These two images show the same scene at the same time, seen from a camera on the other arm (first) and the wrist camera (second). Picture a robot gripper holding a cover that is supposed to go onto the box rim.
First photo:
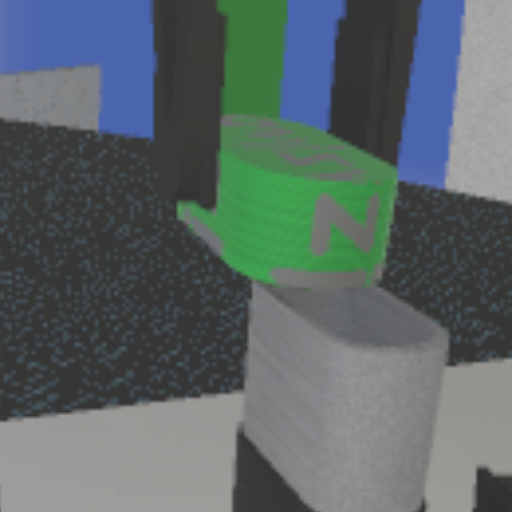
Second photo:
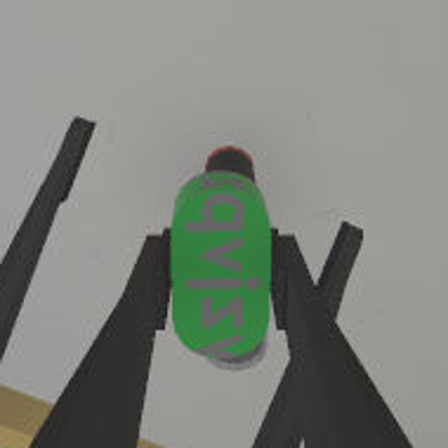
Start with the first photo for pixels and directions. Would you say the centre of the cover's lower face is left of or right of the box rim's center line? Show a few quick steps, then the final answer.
Leading end at (273, 240), box rim at (345, 303)
Gap along the axis ≈ 3.9 mm
Pushed straight on, it lands at (271, 268)
Its miss has a component of 76.7 px left
Scale that way ≈ 7.87 px/mm
Offset = 76.7 / 7.87 = 9.7 mm
=> left
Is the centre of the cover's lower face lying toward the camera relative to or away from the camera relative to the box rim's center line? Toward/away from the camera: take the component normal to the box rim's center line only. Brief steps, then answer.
The first photo: leading end at (273, 240), box rim at (345, 303)
The second photo: leading end at (219, 251), box rim at (234, 306)
Let g be the gap along the axis, d the offset away from the first photo's camera, and s the offset to the right in the first photo
s ≈ -9.8 mm
In the first photo it looks 7.3 mm out along the axis: 0.95 g + 0.31 d + 0.01 s = 7.3
In the second photo it looks -12.1 mm out along the axis: 0.42 g - 0.79 d + 0.44 s = -12.1
Solving: g = 3.9 mm, d = 11.9 mm
=> away
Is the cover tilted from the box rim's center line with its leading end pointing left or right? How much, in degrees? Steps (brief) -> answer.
Leading end at (273, 240)
10 mm back along its center line: (282, 167)
If it were straight, that would be at (279, 166)
The difference has a component of 3.5 px right
At about 7.77 px/mm, that's 3.5 / 7.77 = 0.5 mm
Its back end leans asin(0.5 / 10) = 3° that way, so its leading end points left
=> 3° left
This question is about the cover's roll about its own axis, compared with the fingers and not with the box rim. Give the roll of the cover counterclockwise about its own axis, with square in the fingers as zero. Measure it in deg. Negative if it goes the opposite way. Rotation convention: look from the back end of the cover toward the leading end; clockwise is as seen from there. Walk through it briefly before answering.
Across its leading end, its midline runs from (202, 241) to (340, 239)
Square in the fingers, that would run from (202, 241) to (340, 239)
So it's rolled about 0°
=> 0
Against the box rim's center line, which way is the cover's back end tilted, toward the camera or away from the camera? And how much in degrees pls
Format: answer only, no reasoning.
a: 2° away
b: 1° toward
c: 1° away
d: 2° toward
d
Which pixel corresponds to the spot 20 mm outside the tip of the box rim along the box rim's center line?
(361, 140)
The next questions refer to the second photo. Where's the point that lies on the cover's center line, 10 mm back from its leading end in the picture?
(220, 270)
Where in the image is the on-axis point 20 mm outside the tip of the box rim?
(236, 349)
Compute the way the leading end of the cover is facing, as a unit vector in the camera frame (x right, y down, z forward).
[-0.02, -0.30, 0.95]
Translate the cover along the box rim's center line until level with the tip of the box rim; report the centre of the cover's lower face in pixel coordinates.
(219, 245)
